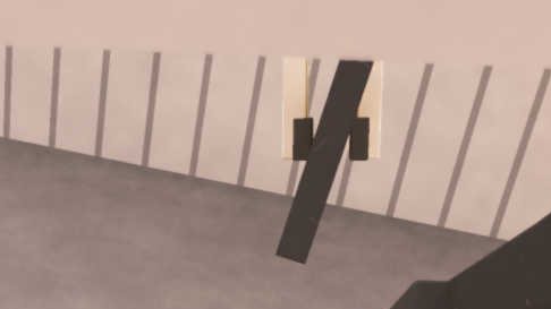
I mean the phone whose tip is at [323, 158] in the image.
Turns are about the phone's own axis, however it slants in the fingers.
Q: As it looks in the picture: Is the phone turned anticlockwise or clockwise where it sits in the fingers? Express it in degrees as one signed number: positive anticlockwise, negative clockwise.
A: -17
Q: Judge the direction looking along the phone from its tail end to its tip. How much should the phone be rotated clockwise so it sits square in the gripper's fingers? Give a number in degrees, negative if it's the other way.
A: +17
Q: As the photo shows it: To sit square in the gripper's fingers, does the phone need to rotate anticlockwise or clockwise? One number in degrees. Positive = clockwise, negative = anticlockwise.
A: -17
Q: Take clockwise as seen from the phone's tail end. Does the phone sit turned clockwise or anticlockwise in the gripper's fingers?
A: anticlockwise
